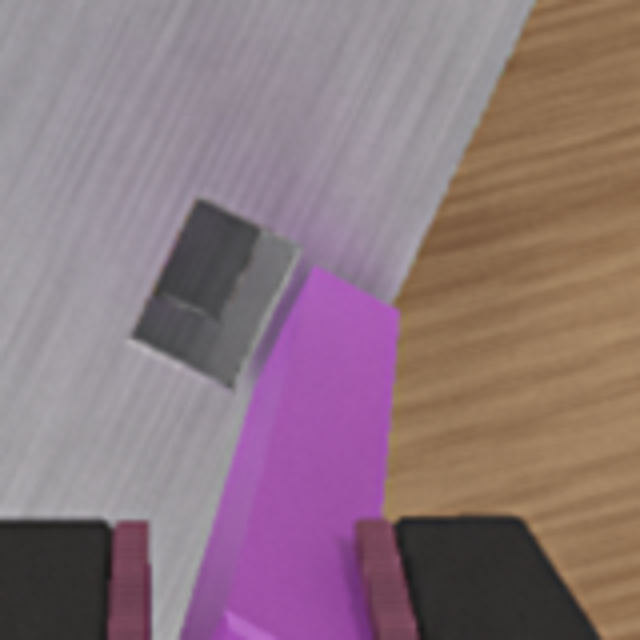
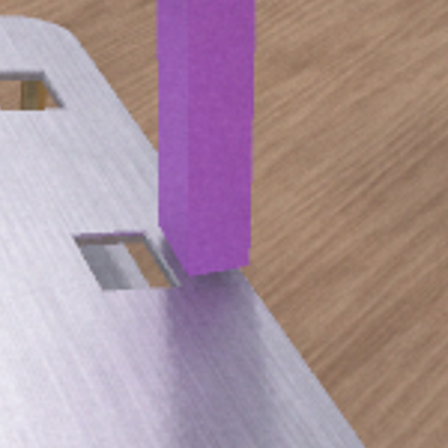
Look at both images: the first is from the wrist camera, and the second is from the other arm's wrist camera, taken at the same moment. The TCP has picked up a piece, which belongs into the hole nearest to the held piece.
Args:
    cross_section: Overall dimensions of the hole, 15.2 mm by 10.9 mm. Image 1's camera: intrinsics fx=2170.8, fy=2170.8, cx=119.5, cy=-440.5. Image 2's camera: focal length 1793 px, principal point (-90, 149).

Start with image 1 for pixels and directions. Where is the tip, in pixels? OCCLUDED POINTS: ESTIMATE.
(326, 348)

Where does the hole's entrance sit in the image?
(214, 294)

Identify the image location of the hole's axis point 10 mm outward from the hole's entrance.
(220, 324)

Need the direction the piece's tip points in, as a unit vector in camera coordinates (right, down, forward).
[0.15, 0.09, 0.99]

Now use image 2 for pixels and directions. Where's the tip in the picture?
(203, 248)

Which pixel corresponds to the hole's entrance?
(125, 259)

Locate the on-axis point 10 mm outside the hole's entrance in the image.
(133, 198)

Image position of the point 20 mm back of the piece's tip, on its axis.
(204, 129)

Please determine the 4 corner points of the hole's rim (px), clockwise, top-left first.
(73, 235), (144, 232), (178, 285), (104, 289)

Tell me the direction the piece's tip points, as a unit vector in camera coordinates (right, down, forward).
[0.08, 0.86, 0.51]

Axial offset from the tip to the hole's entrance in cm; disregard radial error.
0.1 cm

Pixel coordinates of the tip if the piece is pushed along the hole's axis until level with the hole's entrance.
(202, 254)

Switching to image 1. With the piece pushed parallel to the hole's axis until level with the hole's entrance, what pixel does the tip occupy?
(325, 345)

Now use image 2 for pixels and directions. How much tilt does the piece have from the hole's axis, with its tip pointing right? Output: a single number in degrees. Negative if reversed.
7

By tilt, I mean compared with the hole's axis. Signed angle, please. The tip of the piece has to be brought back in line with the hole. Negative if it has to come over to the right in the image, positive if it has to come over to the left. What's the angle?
7°

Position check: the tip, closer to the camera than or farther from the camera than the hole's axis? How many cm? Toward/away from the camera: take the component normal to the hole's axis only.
0.5 cm farther

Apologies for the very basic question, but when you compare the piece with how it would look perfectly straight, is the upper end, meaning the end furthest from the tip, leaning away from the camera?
No

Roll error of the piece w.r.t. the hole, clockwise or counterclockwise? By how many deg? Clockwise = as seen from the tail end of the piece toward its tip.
1° clockwise

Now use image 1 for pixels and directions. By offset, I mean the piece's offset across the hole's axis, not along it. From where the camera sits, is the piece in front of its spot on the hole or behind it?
behind

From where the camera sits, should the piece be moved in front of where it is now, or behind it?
in front
